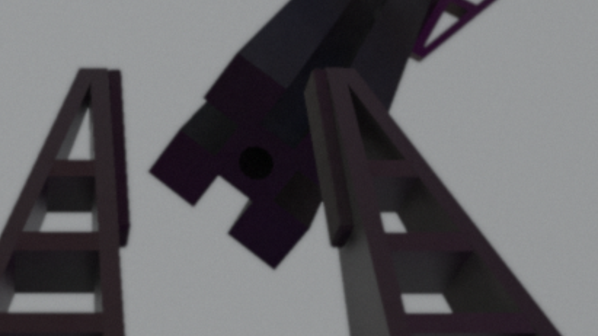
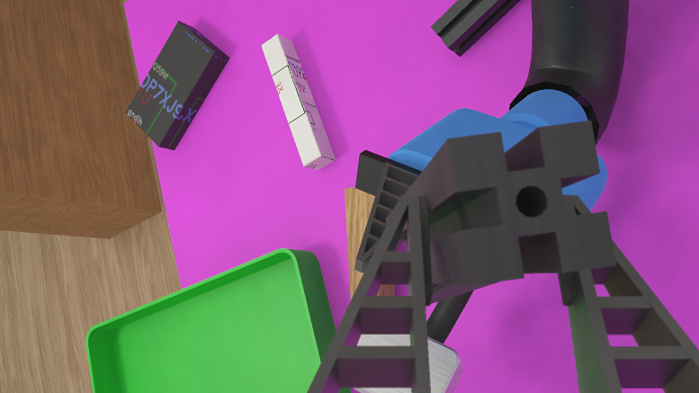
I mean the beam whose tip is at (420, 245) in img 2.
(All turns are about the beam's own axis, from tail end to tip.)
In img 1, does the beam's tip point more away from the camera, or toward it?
toward
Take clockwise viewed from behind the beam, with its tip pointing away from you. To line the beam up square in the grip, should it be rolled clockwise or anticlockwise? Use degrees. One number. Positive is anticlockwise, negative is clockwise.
-7.8
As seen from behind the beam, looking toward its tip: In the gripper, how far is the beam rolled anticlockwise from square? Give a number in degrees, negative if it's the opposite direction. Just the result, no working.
7.8
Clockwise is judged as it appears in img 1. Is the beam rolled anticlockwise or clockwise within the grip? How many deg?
7.8 deg clockwise
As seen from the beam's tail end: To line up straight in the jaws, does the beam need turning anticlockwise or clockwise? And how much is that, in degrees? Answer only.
7.8 deg clockwise
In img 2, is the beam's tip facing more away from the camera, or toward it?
away
